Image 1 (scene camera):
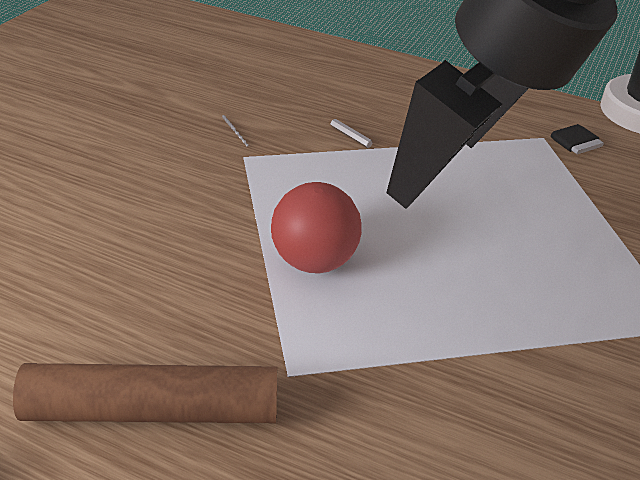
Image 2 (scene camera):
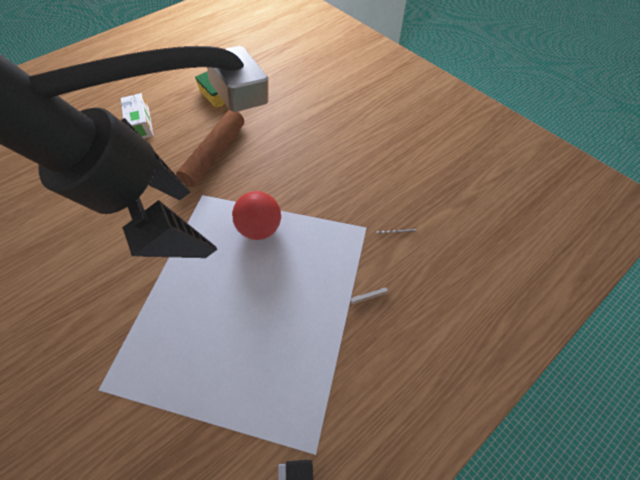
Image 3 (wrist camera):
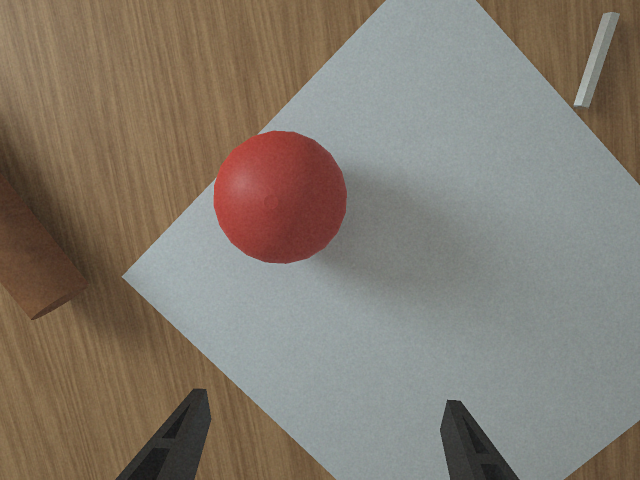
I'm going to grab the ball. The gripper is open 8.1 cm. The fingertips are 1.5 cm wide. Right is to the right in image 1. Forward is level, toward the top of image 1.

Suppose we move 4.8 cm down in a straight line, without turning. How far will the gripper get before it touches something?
All the way
